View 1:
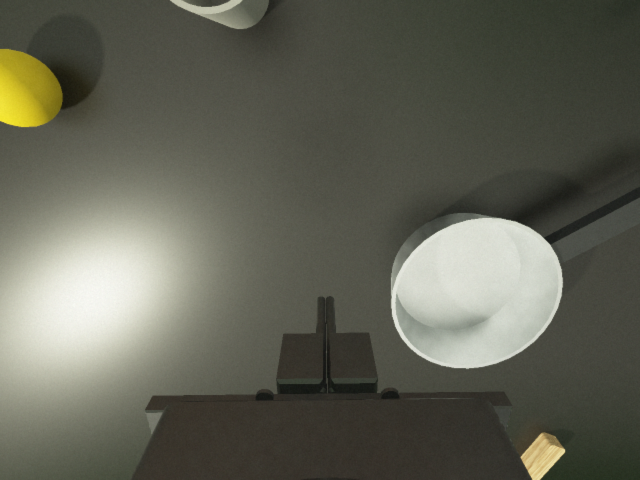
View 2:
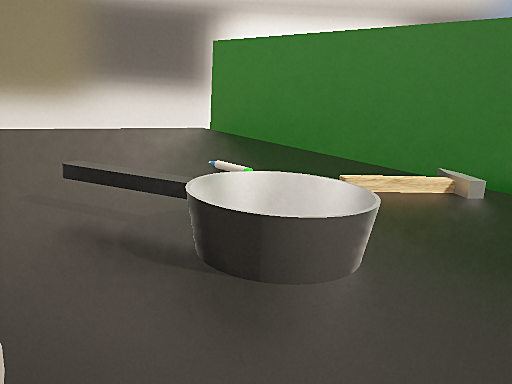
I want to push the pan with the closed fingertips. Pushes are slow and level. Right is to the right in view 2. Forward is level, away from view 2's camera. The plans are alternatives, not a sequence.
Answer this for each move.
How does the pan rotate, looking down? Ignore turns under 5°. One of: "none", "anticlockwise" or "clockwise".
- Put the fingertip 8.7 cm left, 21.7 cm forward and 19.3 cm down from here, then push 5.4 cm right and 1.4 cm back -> clockwise
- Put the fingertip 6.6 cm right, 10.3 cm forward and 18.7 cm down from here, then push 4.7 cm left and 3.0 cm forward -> none
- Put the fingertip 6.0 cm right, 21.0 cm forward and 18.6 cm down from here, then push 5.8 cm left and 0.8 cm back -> anticlockwise
